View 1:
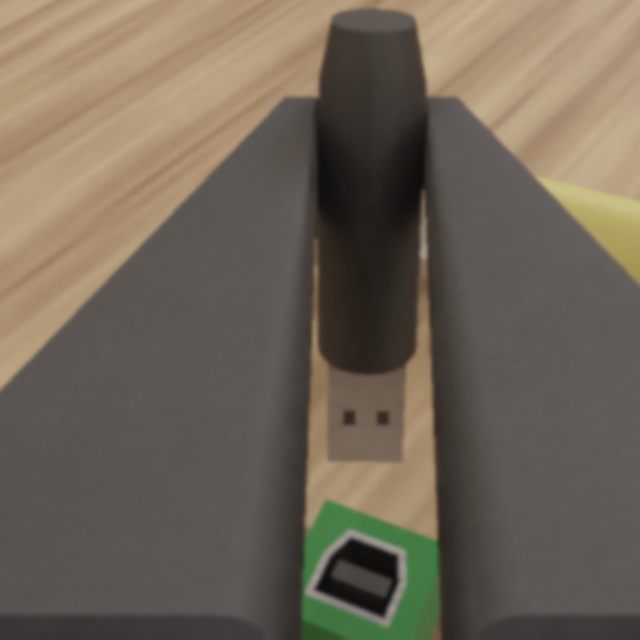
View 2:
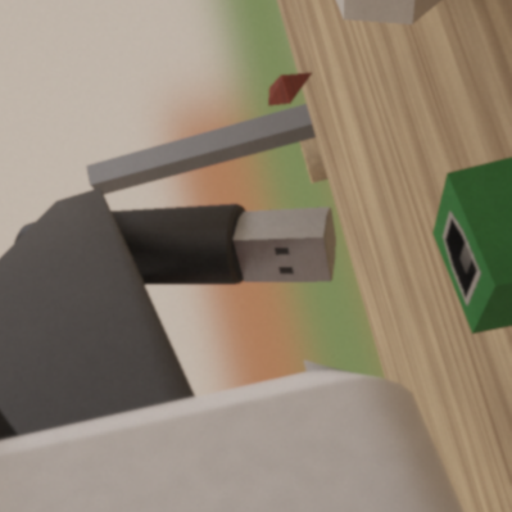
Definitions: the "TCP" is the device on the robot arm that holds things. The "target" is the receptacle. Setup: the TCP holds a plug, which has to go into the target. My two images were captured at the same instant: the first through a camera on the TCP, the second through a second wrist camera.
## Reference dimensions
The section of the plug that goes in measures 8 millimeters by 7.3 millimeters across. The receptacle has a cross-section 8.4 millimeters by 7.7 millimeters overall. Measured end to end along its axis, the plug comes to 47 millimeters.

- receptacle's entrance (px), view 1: (361, 574)
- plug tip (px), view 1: (364, 442)
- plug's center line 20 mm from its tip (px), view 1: (368, 279)
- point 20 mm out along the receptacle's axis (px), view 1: (366, 468)
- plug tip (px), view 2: (331, 240)
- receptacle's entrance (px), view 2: (460, 256)
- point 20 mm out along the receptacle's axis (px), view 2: (291, 294)
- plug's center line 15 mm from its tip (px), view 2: (221, 244)
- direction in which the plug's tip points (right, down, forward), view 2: [0.89, -0.02, -0.45]
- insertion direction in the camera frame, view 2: [0.95, -0.24, -0.21]
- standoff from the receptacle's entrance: 13 mm
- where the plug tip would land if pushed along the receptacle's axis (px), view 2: (435, 216)
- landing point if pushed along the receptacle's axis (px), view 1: (362, 510)

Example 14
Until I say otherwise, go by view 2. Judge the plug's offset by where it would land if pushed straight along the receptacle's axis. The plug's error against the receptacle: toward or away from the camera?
Away

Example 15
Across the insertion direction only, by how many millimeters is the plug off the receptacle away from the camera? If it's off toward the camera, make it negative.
+6 mm

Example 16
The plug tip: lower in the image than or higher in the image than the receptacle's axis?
higher

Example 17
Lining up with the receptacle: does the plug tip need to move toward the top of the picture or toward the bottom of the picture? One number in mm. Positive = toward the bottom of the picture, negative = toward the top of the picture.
6

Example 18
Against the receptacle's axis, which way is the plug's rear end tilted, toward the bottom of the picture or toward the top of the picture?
up

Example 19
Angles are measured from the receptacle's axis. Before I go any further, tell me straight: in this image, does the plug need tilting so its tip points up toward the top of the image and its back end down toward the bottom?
Yes

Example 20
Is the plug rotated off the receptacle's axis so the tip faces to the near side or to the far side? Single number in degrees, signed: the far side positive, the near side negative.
-13.9

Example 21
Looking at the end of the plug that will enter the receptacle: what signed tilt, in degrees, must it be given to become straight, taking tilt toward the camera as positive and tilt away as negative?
-13.9°

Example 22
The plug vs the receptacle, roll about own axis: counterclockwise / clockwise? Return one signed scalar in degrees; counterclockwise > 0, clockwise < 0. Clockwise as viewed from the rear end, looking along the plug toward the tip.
22.1
